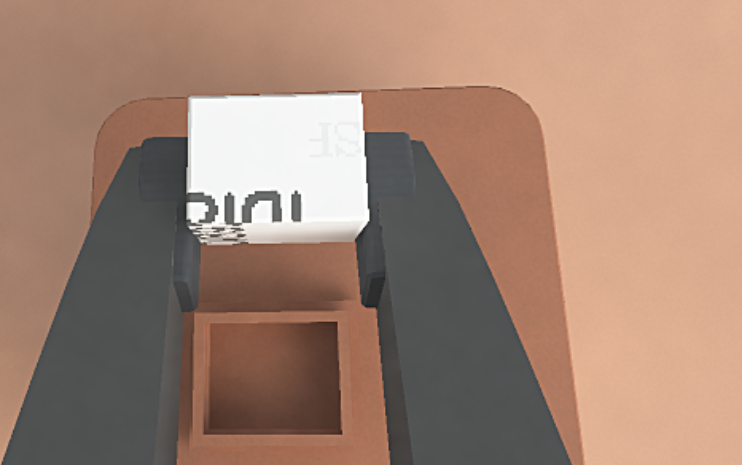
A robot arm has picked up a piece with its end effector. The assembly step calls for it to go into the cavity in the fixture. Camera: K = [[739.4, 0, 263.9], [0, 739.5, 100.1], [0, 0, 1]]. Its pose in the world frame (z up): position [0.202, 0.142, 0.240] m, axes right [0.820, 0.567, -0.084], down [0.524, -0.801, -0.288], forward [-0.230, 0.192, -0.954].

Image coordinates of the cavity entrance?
(271, 377)
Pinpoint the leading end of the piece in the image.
(276, 189)
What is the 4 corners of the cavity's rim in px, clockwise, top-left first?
(204, 323), (337, 321), (342, 434), (202, 434)
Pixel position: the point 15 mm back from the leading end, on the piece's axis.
(276, 166)
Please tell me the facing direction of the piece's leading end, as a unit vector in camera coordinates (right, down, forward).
[0.02, 0.31, 0.95]
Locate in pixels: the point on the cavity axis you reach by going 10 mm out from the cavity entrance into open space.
(266, 381)
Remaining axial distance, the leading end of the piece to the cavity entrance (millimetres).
Can't tell exactly when looking along the axis: probably 28 to 43 mm. A look from the side would help.
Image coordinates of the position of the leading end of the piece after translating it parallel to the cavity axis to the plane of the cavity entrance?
(288, 218)
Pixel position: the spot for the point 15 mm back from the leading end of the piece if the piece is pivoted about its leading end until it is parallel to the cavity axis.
(268, 168)
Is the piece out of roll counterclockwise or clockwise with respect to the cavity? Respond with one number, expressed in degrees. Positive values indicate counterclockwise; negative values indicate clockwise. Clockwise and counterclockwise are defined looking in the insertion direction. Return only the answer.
0
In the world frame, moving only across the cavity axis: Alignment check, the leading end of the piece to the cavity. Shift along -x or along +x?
+x
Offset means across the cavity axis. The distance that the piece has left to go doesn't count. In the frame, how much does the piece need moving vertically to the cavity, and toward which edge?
27.9 mm, toward the bottom edge
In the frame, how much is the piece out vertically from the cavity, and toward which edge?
27.9 mm, toward the top edge
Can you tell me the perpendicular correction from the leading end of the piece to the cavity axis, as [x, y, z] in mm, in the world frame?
[13.2, -24.8, 0.0]
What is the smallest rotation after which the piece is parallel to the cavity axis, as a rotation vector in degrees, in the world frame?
[3, -2, 0]
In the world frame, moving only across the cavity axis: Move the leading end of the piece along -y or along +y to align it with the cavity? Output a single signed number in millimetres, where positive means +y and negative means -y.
-24.8
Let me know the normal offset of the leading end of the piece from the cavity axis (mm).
28.0
